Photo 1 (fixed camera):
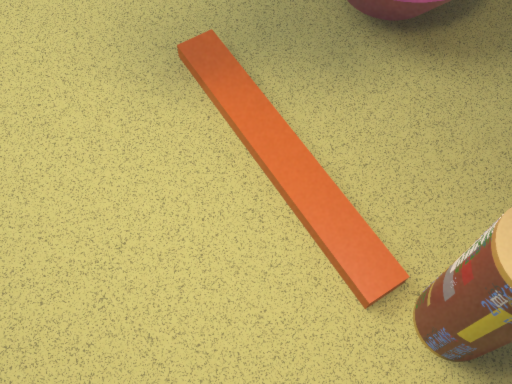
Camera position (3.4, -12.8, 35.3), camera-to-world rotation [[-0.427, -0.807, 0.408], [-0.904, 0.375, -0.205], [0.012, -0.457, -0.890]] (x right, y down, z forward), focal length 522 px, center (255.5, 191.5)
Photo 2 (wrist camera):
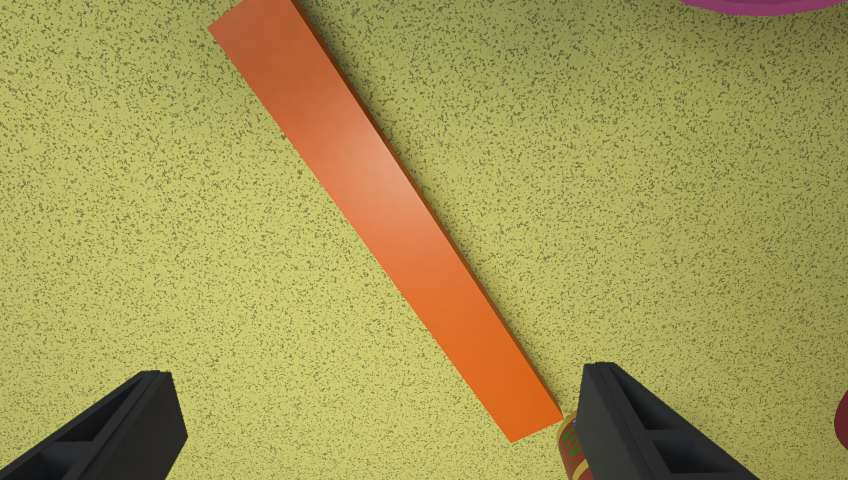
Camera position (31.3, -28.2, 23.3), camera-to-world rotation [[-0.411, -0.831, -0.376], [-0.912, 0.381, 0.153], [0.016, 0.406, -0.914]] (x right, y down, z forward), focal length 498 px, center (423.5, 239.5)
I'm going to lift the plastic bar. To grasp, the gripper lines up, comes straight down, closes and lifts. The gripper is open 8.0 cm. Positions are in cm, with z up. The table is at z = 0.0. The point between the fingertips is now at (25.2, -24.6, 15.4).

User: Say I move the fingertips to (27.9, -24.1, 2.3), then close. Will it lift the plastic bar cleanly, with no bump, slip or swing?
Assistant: No

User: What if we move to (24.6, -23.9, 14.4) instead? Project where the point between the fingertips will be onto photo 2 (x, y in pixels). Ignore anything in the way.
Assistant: (367, 400)

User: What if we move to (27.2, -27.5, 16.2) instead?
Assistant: (482, 292)
